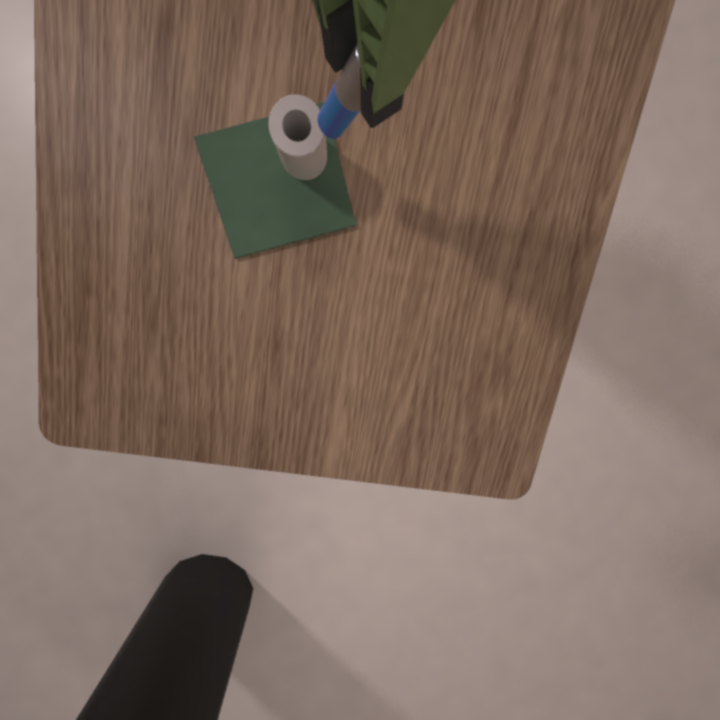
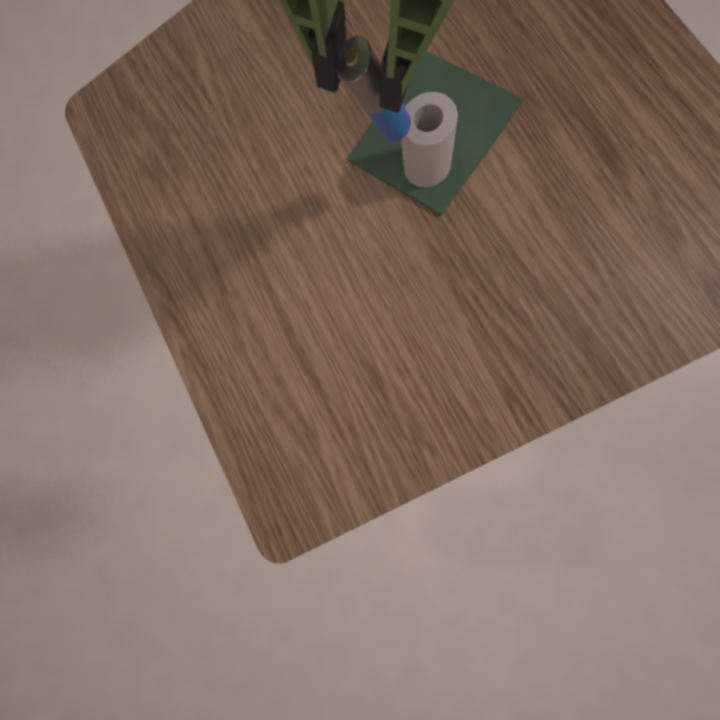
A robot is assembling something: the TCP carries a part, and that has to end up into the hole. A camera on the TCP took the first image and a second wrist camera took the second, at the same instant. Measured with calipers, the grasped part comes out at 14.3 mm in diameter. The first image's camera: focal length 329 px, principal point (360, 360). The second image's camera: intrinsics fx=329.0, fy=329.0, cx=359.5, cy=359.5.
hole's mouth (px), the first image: (296, 125)
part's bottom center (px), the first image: (331, 123)
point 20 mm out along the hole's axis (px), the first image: (291, 104)
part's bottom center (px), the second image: (397, 125)
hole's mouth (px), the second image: (428, 118)
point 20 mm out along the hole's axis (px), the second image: (429, 83)
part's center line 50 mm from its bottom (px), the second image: (352, 58)
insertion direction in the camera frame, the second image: [0.18, 0.07, 0.98]
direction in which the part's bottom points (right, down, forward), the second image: [0.42, -0.16, 0.89]
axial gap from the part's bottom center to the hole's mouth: 9.2 mm
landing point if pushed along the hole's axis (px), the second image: (398, 139)
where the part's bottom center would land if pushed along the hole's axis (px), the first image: (331, 131)
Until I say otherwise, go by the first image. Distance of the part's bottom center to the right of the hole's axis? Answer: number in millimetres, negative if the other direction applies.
17.4
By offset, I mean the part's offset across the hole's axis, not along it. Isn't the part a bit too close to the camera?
Yes
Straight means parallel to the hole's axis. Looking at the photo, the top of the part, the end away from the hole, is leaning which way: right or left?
right
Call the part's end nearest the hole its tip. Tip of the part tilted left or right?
Left
